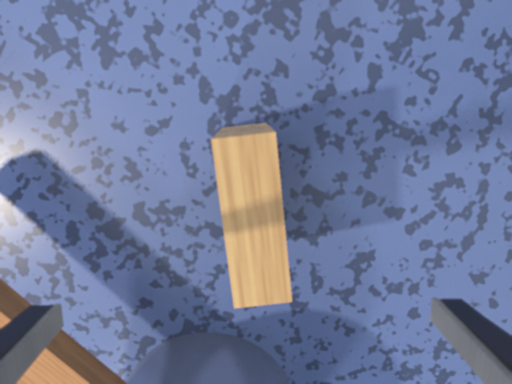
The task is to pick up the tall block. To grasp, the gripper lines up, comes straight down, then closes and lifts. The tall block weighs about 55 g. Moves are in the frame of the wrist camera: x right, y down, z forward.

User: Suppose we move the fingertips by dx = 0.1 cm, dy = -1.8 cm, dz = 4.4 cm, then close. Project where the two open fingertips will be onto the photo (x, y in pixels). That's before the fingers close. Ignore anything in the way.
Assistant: [126, 228] and [380, 225]

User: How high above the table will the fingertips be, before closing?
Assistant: 6.1 cm

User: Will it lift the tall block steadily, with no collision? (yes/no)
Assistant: yes

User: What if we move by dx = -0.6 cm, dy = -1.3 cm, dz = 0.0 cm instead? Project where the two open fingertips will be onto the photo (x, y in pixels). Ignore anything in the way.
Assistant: [38, 262] and [405, 257]

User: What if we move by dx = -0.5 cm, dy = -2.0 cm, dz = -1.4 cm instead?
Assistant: [4, 243] and [434, 238]

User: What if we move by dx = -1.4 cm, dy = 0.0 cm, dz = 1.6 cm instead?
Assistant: [44, 296] and [360, 292]

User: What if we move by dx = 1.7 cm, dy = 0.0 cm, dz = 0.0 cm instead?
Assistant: [129, 314] and [495, 308]
